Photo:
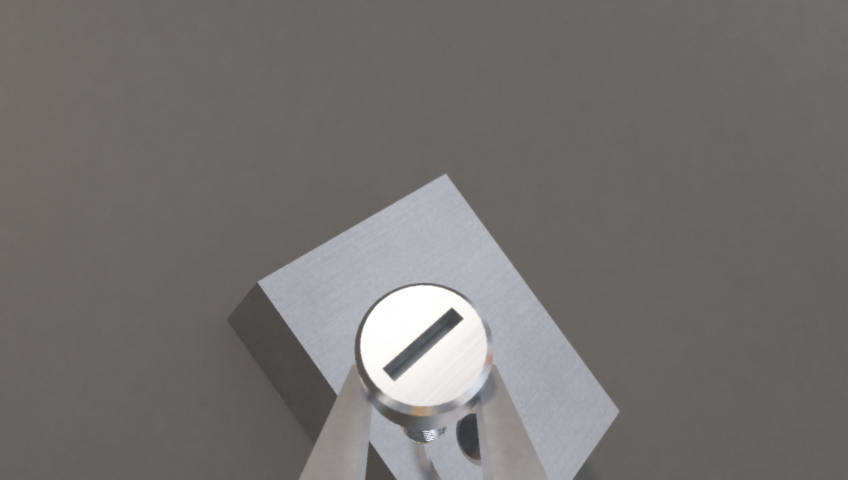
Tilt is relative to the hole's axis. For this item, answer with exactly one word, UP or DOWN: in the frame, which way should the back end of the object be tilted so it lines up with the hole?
DOWN
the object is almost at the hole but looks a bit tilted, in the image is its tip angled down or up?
its tip is angled down.
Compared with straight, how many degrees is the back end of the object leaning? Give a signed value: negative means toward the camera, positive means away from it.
-28.5°
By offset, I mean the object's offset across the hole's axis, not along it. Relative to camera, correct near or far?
Far
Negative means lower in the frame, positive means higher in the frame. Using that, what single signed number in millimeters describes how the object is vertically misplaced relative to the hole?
+5.4 mm
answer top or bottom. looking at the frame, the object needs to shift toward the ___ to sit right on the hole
bottom
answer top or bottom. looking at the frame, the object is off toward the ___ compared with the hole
top
